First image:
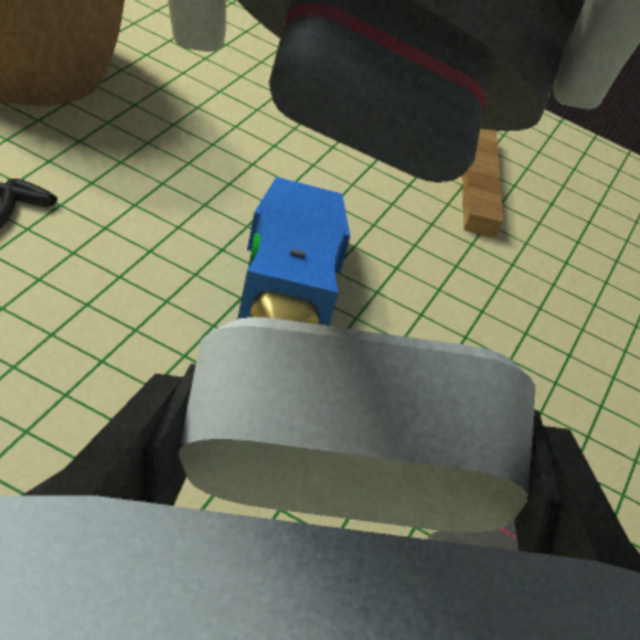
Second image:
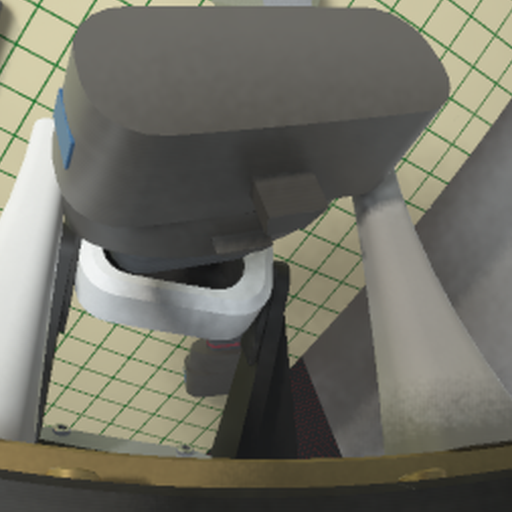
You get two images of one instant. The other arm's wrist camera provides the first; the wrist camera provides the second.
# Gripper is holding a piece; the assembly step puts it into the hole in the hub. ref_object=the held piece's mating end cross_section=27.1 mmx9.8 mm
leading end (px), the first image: (372, 132)
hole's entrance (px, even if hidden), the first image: (358, 359)
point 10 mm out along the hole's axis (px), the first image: (368, 288)
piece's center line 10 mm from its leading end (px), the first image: (387, 65)
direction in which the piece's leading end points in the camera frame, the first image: [-0.18, 0.93, -0.32]
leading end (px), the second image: (184, 242)
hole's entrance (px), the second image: (174, 255)
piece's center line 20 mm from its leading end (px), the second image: (220, 176)
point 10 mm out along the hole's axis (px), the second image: (184, 230)
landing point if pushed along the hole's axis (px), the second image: (158, 303)
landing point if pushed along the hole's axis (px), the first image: (346, 314)

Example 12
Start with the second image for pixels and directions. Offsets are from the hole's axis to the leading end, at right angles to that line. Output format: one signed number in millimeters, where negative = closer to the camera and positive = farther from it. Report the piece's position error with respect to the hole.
-12.0

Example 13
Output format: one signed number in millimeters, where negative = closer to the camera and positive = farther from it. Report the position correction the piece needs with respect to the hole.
12.0

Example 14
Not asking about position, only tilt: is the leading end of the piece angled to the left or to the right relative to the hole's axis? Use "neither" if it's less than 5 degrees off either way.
neither

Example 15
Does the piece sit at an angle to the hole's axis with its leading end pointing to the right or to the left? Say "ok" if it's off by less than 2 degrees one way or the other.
left

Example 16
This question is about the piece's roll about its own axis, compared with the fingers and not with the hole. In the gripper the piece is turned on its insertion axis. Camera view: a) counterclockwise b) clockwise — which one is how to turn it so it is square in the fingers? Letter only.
b

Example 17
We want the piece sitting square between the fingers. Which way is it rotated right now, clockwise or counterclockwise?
Right now it's rotated counterclockwise, by 18°.

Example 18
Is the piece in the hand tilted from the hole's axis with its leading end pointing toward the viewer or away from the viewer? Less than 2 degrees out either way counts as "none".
none

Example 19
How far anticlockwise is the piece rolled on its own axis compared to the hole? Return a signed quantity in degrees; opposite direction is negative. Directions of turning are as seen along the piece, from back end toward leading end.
+23

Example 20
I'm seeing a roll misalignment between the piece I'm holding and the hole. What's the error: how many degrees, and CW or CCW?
23° CCW
